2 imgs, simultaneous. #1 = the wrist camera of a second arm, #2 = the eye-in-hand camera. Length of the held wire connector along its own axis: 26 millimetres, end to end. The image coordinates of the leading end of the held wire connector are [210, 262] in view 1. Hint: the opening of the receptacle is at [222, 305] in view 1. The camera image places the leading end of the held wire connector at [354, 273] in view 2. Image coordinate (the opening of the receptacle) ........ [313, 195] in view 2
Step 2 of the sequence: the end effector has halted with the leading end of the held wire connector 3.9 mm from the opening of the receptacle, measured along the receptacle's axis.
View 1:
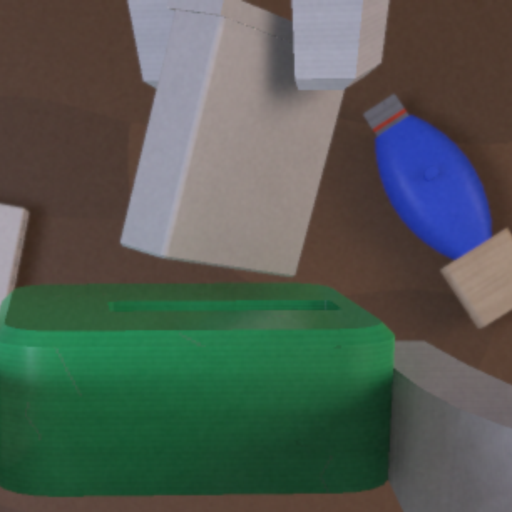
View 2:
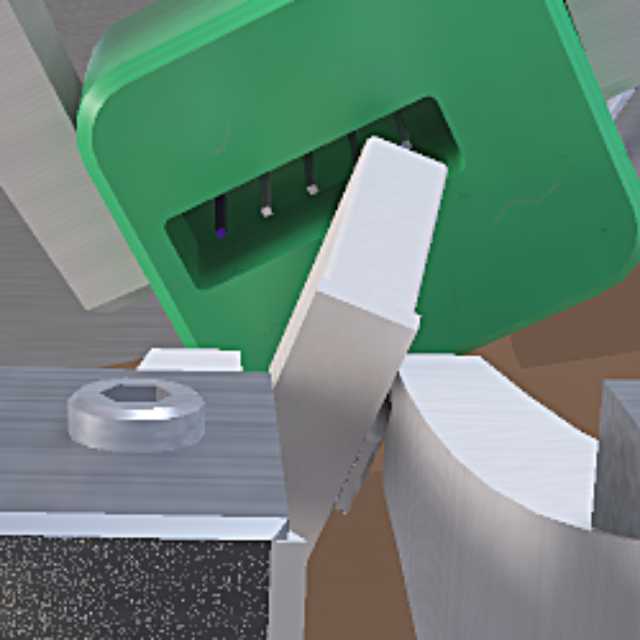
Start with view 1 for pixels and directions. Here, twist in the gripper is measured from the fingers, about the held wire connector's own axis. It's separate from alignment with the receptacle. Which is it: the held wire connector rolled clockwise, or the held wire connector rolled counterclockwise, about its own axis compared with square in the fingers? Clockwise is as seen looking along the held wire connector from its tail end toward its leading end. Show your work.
Across its leading end, its midline runs from [188, 255] to [234, 269]
Square in the fingers, that would run from [183, 254] to [238, 269]
So it's rolled about 17° clockwise
So: Clockwise
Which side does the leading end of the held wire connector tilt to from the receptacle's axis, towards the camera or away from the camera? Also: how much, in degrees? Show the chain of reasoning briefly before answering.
If it were straight, the held wire connector would be seen about 83° from end-on
It's seen about 86° from end-on
Its tail end leans 86 - 83 = 3° away from the camera, so its leading end points towards the camera
So: Towards, 3°
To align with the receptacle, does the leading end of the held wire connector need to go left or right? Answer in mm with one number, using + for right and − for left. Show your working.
Leading end at [210, 262], receptacle at [222, 305]
Gap along the axis ≈ 3.9 mm
Pushed straight in, it lands at [210, 297]
Its miss has a component of 12.6 px left
Scale that way ≈ 9.22 px/mm
Offset = 12.6 / 9.22 = 1.4 mm
So: +1.4
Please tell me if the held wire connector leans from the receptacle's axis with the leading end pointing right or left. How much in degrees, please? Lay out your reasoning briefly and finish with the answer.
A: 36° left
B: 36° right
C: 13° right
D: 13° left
Leading end at [210, 262]
20 mm back along its center line: [256, 81]
If it were straight, that would be at [214, 76]
The difference has a component of 42.8 px right
At about 9.37 px/mm, that's 42.8 / 9.37 = 4.6 mm
Its tail end leans asin(4.6 / 20) = 13° that way, so its leading end points left
So: D
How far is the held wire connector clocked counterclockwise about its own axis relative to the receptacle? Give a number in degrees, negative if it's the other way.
+44
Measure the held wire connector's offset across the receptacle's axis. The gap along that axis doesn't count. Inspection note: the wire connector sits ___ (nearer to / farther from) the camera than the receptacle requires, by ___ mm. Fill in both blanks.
Farther from, 6.0 mm
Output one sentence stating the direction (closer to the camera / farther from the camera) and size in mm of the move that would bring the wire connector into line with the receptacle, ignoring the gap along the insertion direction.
Move it 6.0 mm closer to the camera.
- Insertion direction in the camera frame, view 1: [0.00, 0.97, 0.22]
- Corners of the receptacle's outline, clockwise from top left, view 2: [160, 222], [433, 92], [468, 168], [199, 294]
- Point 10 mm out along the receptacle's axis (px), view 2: [319, 240]
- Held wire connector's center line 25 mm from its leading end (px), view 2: [304, 442]
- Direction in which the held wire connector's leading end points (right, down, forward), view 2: [0.21, -0.56, 0.80]
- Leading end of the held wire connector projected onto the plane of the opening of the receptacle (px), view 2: [351, 255]
